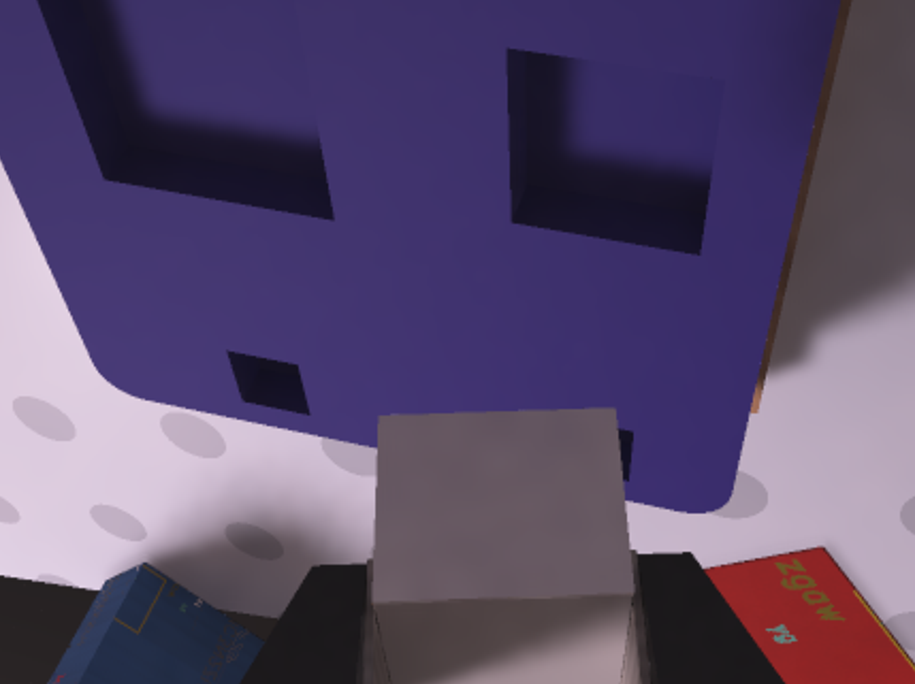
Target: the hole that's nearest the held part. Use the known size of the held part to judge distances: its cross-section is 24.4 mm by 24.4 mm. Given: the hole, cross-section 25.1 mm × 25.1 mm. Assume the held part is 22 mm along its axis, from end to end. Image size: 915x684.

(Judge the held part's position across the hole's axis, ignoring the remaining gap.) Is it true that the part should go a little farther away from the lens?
No
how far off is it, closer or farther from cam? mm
farther, 13.3 mm
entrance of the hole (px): (608, 157)
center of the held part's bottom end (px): (499, 480)
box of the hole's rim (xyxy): [506, 47, 725, 255]
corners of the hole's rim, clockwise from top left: (506, 47), (725, 80), (700, 255), (511, 222)
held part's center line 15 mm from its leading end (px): (503, 596)
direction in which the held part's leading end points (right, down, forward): [-0.04, -0.84, 0.53]
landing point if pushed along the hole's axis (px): (586, 239)
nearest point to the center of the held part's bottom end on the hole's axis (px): (518, 406)
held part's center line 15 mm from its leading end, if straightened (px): (460, 589)
